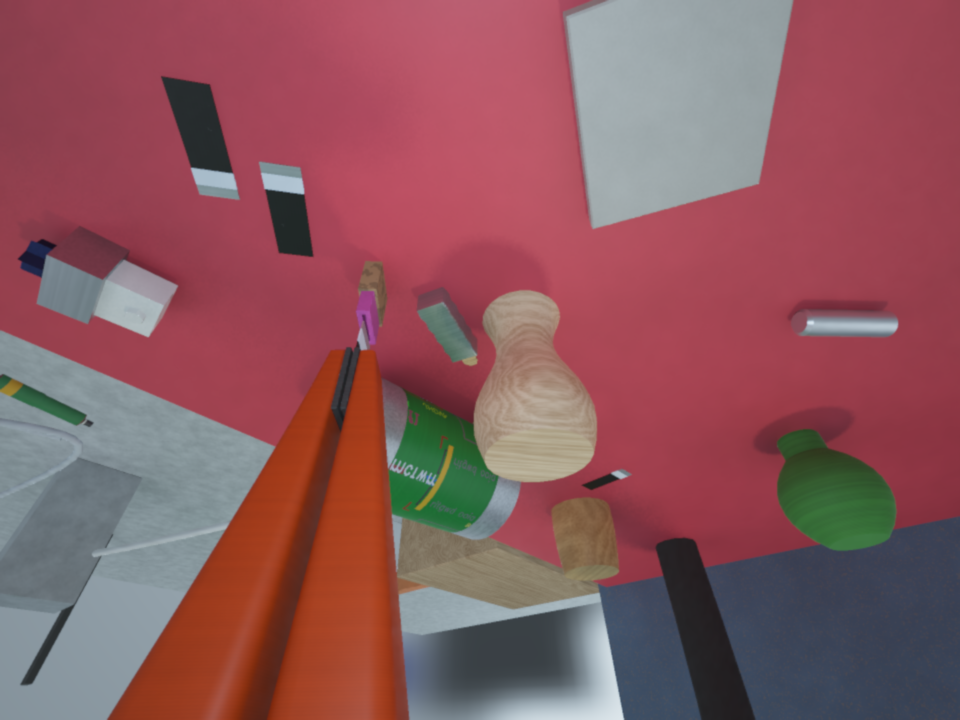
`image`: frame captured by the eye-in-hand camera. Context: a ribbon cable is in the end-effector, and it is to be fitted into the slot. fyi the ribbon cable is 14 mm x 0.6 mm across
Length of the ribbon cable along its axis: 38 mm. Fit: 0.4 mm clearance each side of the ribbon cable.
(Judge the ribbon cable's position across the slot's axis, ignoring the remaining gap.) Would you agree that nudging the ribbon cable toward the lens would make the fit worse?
Yes

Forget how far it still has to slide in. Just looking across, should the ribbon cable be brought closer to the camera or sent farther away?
farther away

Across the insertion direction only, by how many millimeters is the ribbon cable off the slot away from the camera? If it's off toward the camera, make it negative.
-3 mm
